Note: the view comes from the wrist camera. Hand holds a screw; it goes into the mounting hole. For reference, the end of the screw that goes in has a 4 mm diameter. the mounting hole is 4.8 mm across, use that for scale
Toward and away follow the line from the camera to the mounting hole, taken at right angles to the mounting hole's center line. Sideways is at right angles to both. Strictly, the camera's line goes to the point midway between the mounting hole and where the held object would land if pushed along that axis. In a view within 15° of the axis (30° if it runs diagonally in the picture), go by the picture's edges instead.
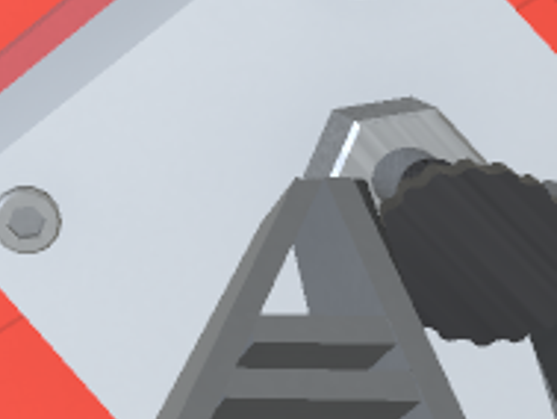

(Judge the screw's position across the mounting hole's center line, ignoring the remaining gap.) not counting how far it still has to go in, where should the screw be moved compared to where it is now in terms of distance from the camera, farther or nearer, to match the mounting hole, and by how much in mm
farther, 1.4 mm

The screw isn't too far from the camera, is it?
No, it isn't.

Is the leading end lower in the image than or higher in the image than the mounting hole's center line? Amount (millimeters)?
higher, 0.5 mm

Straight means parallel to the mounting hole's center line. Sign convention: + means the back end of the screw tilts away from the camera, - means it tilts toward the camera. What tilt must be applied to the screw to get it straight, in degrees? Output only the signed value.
+11.7

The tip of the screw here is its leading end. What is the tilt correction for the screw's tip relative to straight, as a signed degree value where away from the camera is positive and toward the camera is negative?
-11.7°
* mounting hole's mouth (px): [407, 179]
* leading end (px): [431, 185]
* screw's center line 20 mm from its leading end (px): [470, 246]
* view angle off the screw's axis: 10.8°
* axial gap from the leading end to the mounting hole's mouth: 7.8 mm
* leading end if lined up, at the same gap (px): [446, 202]
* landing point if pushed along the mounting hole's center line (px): [393, 163]
